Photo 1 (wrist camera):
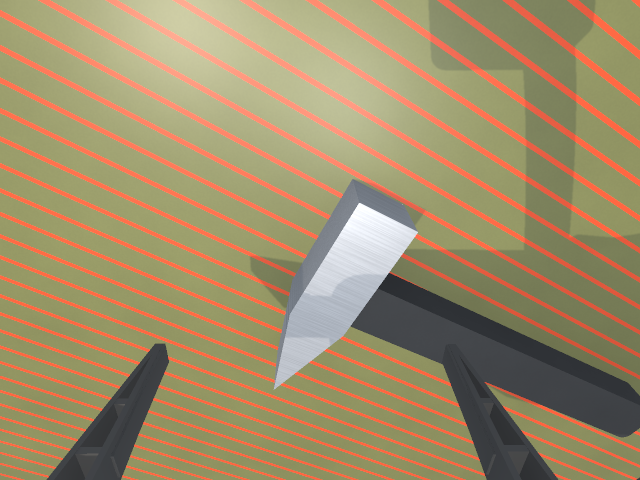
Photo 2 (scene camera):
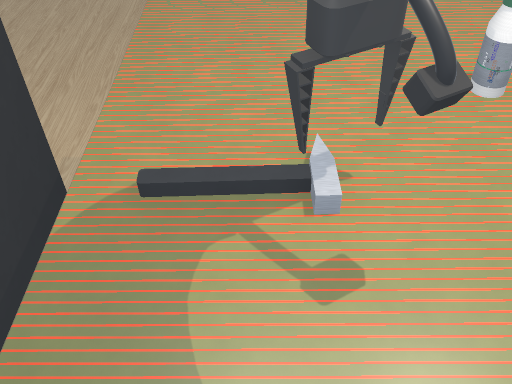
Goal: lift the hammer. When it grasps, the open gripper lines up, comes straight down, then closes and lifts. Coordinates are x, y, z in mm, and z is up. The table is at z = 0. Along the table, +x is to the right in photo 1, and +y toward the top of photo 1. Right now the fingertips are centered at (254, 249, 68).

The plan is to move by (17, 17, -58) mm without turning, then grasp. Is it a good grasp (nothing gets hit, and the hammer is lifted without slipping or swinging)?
No

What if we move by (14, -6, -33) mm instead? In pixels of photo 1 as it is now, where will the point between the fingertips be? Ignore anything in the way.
(342, 305)

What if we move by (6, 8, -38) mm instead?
(322, 268)
